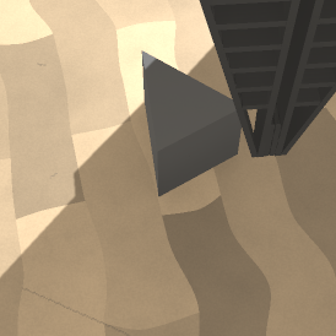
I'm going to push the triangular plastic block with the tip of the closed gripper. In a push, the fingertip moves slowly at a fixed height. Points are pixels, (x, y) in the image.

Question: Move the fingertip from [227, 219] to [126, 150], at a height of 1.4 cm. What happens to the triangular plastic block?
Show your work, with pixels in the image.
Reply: In the image, it goes mostly left.
The center of mass is at [180, 126]. Projected to the push's height, it's at [180, 131].
The push's line passes below the center of mass.
Pushing left, below the center of mass, turns it clockwise.
Answer: It slides, and turns clockwise by about 50° (seen from above).
